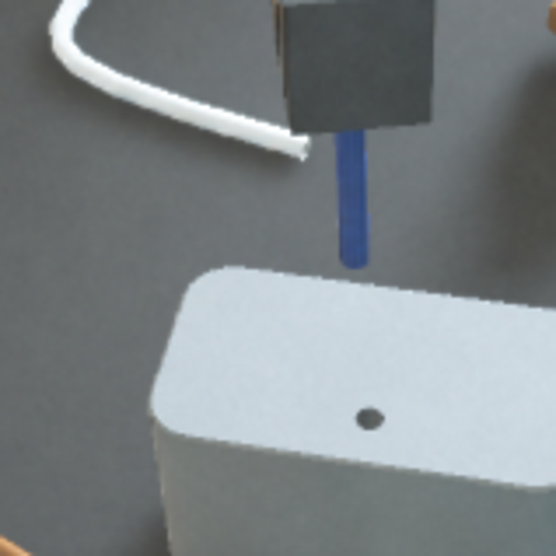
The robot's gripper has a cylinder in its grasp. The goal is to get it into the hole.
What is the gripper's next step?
Swing the cylinder's tail end 3° toward the camera, pivoting on its tip. Shift the cylinder 2.4 mm right. Then slide it straight in.
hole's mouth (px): (369, 418)
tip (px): (354, 259)
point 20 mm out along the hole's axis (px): (369, 342)
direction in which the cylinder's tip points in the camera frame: [0.02, 0.67, 0.74]
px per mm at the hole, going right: 5.7
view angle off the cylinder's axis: 47°
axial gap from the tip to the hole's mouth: 40.3 mm
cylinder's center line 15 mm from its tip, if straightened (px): (354, 189)
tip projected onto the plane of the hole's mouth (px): (355, 420)
